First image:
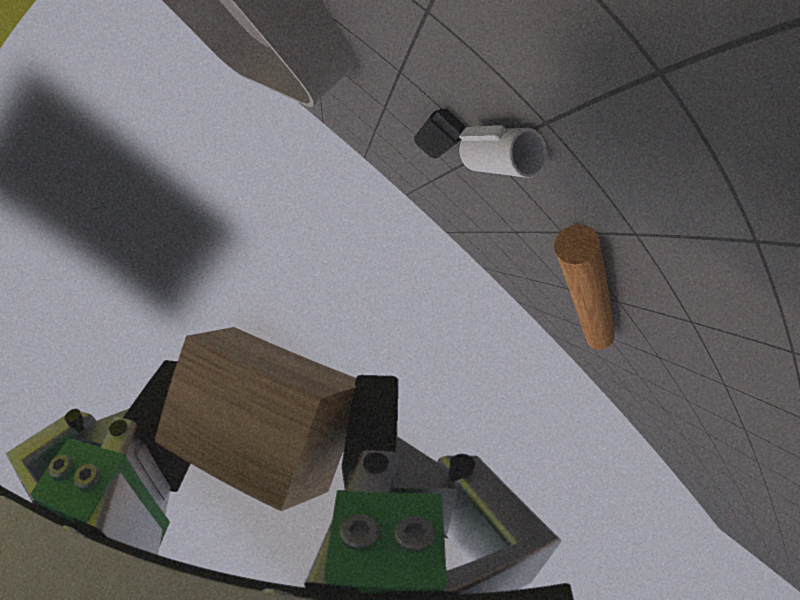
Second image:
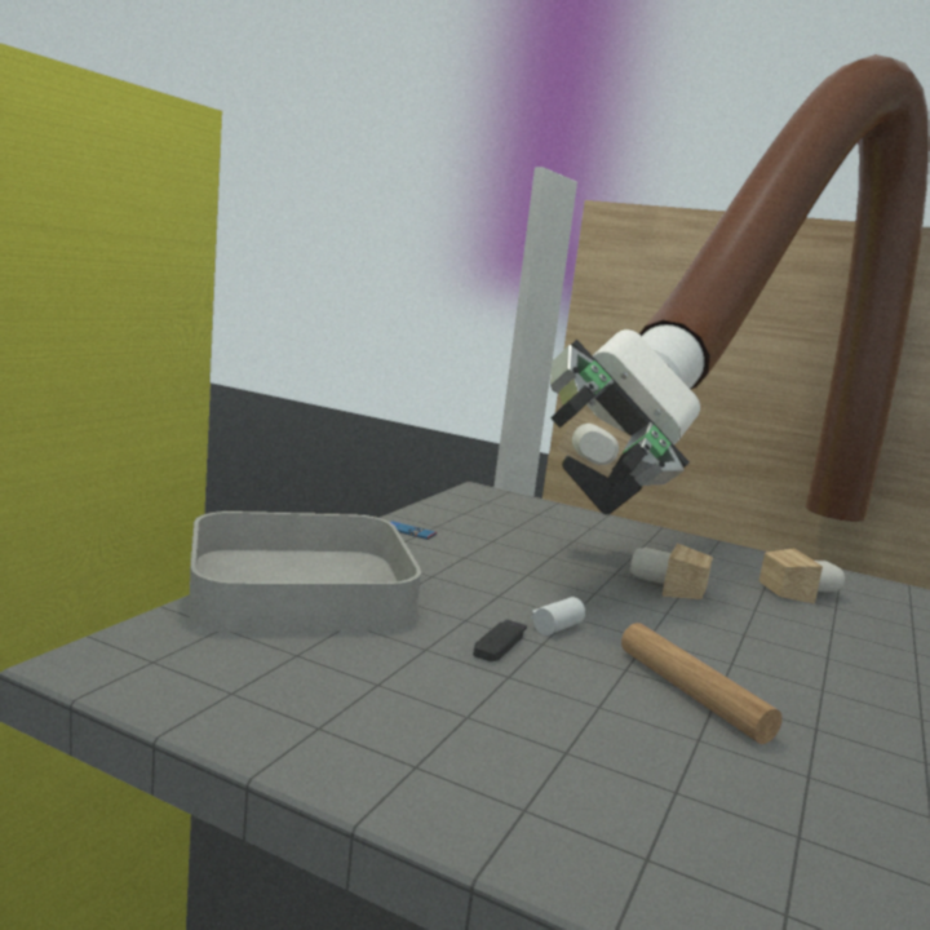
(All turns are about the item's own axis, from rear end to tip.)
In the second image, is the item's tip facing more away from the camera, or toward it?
Toward
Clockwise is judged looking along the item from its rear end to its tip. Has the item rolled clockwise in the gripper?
Yes
